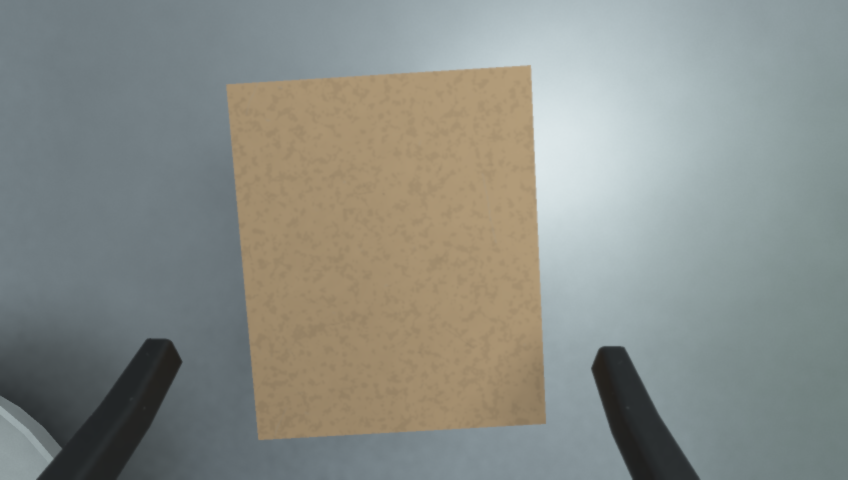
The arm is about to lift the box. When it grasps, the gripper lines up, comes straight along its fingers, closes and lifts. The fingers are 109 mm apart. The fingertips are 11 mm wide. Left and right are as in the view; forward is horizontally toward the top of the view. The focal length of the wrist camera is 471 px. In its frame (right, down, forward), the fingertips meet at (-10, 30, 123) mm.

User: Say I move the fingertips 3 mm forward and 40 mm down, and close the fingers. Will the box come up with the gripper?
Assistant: Yes.
